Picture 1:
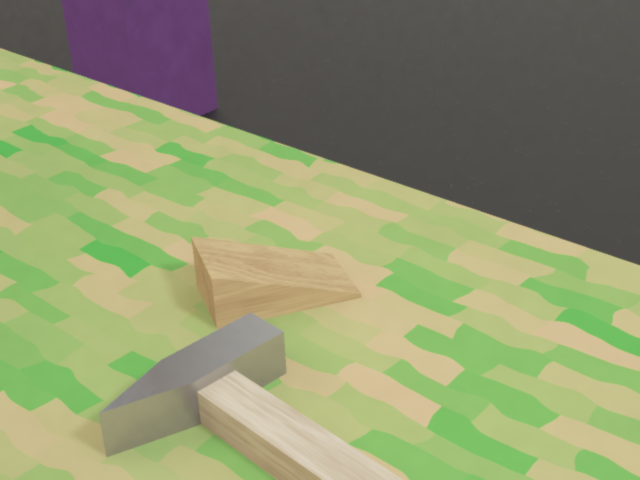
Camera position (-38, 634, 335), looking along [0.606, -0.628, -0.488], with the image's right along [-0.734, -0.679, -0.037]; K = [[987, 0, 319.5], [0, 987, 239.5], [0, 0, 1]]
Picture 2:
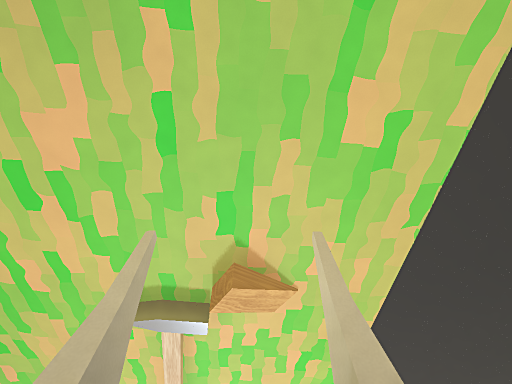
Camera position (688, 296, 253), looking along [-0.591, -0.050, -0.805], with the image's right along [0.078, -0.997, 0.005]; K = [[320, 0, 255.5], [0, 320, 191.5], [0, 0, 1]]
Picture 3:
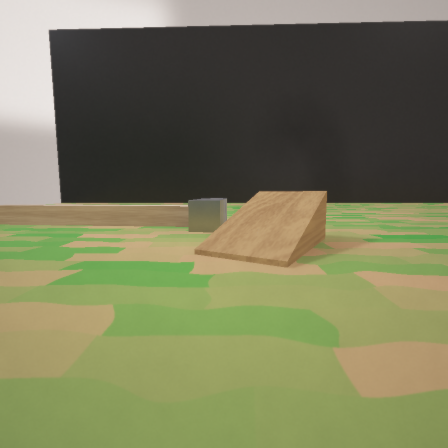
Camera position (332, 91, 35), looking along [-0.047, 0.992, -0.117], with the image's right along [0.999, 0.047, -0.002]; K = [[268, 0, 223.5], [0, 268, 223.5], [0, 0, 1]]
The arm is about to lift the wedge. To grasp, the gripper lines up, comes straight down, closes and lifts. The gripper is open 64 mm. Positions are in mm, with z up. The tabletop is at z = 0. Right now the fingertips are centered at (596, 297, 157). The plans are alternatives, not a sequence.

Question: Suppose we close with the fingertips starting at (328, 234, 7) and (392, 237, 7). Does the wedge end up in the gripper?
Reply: No

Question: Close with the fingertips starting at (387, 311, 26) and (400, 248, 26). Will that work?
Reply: No
